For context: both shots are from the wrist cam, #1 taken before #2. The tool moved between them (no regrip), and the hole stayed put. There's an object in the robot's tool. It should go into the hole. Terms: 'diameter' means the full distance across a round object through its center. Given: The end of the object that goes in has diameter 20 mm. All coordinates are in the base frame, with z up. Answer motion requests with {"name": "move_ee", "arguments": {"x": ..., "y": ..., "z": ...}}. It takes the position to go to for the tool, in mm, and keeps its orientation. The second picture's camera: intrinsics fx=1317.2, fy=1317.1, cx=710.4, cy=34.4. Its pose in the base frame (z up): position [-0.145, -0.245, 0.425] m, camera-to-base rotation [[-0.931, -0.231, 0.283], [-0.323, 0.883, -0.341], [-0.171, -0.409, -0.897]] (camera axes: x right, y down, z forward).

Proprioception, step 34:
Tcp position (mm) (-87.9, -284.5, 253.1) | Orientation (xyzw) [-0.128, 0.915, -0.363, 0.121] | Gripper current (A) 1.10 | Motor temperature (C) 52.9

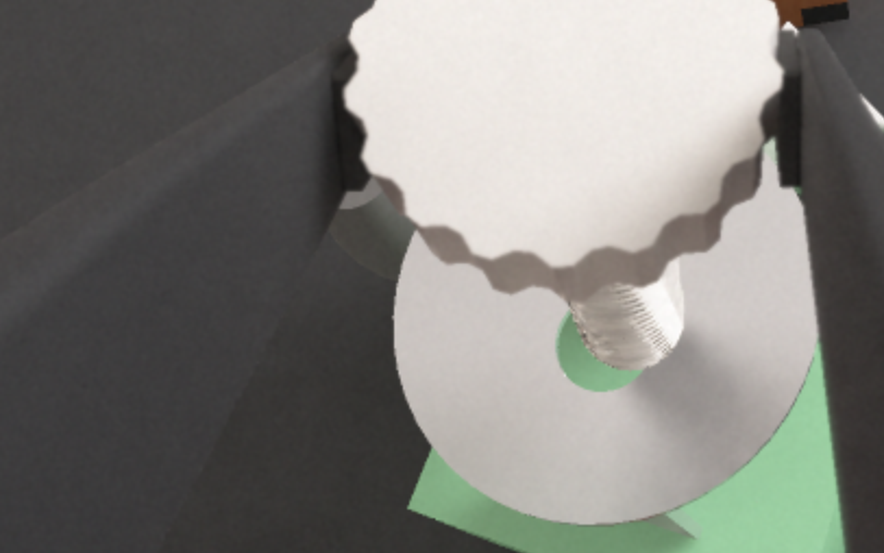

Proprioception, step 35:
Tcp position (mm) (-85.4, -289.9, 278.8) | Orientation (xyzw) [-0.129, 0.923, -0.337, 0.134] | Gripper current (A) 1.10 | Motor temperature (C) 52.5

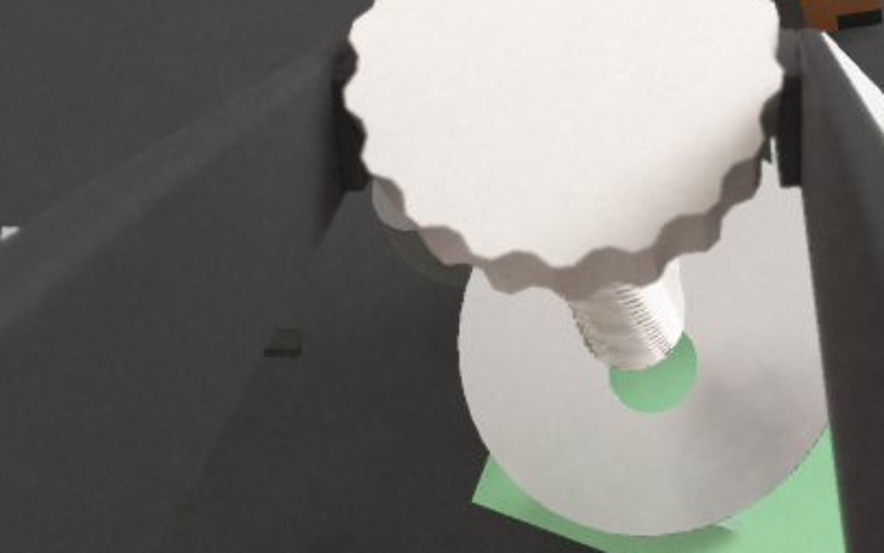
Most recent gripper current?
1.10 A
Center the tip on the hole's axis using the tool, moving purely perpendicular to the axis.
{"name": "move_ee", "arguments": {"x": -79.6, "y": -287.9, "z": 278.8}}
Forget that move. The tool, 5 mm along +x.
{"name": "move_ee", "arguments": {"x": -80.4, "y": -289.9, "z": 278.8}}
